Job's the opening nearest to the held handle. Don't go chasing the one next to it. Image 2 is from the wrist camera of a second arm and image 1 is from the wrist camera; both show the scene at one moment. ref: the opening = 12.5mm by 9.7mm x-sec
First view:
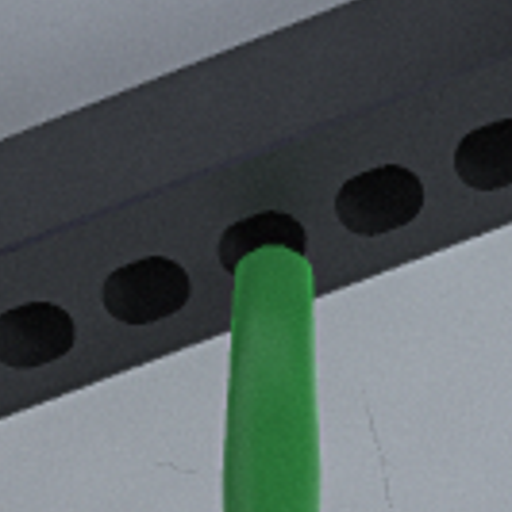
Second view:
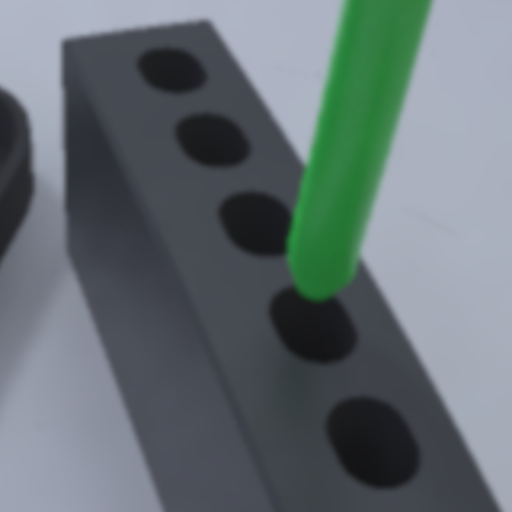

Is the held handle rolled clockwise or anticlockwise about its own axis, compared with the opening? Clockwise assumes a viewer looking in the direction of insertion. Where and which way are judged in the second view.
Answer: Clockwise

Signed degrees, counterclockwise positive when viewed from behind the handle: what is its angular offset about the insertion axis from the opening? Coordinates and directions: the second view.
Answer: -24

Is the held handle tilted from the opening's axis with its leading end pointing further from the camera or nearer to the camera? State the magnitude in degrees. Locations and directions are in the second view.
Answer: 1 degree further

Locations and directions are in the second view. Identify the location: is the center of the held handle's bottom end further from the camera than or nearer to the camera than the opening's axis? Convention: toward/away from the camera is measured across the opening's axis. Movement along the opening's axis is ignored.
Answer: Further

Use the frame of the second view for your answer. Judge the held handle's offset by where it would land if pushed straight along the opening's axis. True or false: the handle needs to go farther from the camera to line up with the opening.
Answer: False

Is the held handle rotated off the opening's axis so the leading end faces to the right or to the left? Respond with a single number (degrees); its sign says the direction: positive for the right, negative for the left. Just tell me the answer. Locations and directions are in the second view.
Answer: -1

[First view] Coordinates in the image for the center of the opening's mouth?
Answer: (262, 246)

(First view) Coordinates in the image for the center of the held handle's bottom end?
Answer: (274, 261)

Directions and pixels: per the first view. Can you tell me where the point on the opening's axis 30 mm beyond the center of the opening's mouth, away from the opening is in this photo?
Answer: (266, 361)

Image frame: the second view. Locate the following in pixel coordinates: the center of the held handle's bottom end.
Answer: (315, 279)

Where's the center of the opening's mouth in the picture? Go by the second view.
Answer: (313, 323)

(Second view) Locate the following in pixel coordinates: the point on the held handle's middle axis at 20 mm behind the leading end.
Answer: (350, 147)

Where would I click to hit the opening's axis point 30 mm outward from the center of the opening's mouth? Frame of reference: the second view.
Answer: (362, 122)

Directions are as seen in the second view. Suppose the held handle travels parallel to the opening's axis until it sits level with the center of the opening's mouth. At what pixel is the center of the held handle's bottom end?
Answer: (307, 313)

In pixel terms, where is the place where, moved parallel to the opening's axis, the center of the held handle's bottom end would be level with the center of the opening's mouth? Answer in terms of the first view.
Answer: (273, 241)
